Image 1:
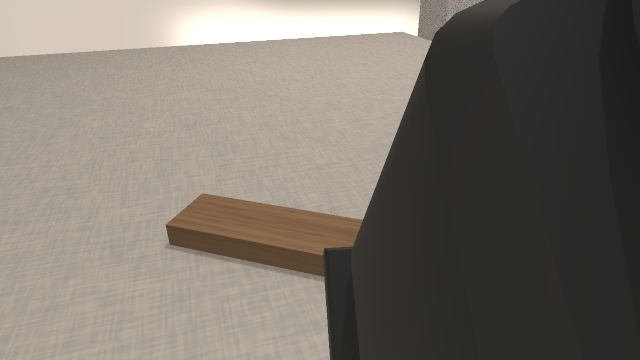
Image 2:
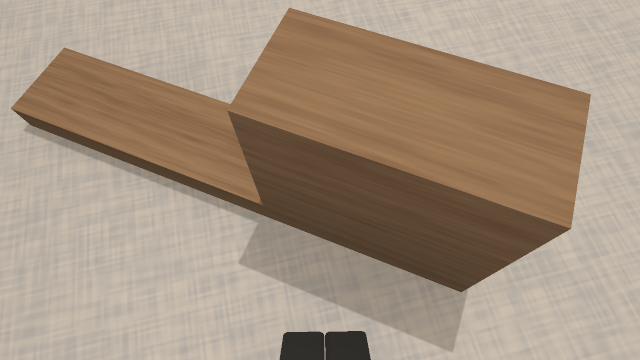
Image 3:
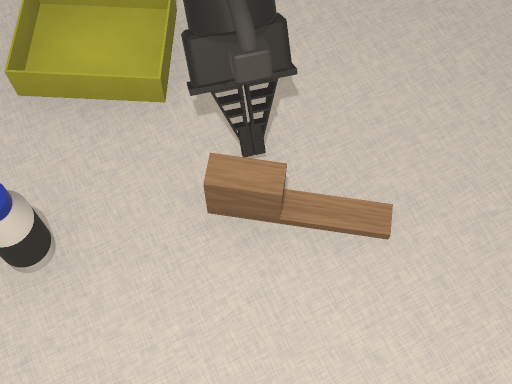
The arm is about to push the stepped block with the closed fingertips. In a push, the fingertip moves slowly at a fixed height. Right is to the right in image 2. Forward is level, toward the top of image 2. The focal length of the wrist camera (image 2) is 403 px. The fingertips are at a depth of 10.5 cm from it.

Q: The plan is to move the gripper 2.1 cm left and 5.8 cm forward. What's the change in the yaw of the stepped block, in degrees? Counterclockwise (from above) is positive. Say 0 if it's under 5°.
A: -19

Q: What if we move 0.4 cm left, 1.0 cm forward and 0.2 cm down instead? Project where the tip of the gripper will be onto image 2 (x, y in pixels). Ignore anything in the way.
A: (311, 308)

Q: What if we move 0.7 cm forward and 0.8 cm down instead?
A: (324, 319)

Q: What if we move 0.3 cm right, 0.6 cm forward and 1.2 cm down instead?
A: (334, 324)
